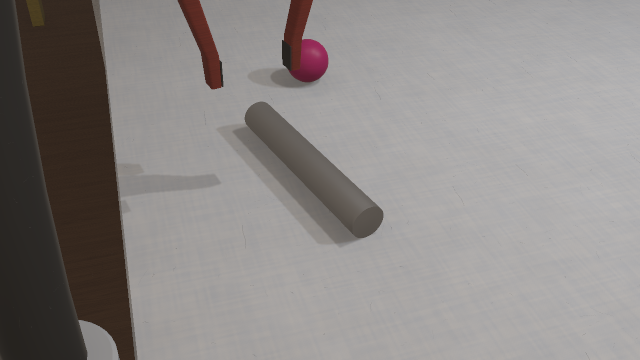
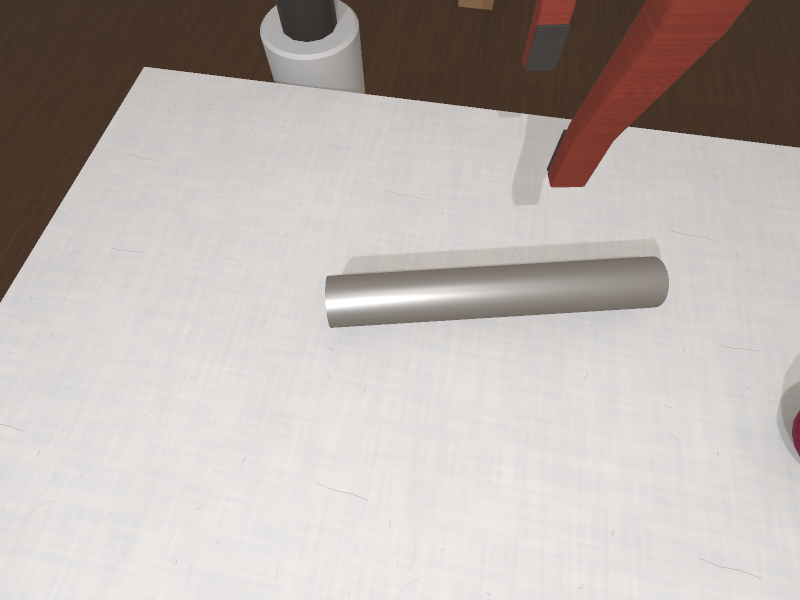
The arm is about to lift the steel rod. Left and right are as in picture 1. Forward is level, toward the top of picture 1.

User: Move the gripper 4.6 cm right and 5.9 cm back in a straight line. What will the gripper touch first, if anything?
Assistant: Nothing
